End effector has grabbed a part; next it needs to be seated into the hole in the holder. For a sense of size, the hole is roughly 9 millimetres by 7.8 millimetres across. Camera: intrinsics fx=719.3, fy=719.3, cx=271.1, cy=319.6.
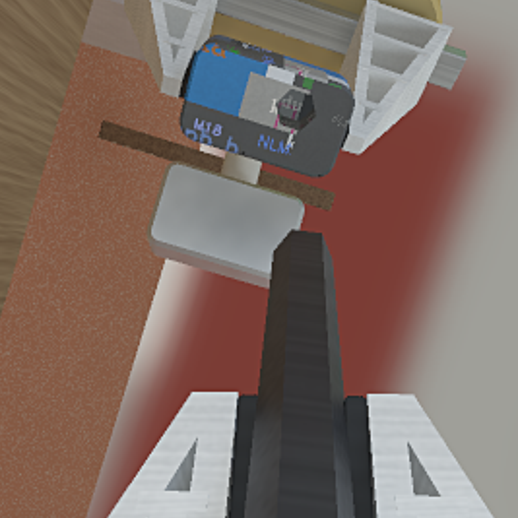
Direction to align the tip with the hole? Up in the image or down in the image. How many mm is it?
up, 6 mm
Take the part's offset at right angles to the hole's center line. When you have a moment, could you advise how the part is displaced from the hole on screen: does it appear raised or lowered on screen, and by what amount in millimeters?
Lowered, 6 mm
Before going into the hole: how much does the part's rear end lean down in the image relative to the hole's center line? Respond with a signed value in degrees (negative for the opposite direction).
-1
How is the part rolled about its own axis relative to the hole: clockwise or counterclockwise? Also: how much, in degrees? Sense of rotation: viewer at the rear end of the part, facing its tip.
counterclockwise, 10°
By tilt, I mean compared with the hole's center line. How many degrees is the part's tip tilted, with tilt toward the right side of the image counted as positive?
2°
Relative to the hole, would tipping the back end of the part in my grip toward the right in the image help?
Yes
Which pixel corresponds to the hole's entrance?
(295, 110)
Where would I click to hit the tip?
(302, 254)
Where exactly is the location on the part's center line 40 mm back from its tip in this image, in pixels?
(301, 426)
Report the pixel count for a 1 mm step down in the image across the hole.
4.8
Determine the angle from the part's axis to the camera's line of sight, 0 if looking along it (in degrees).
22°
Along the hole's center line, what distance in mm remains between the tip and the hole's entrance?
Hard to tell from nearly end-on: roughly 53 to 69 mm. A look from the side would help.
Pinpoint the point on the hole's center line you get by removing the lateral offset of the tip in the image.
(303, 211)
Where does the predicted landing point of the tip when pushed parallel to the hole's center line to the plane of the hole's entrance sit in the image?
(295, 138)
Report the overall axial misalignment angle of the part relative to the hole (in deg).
2°
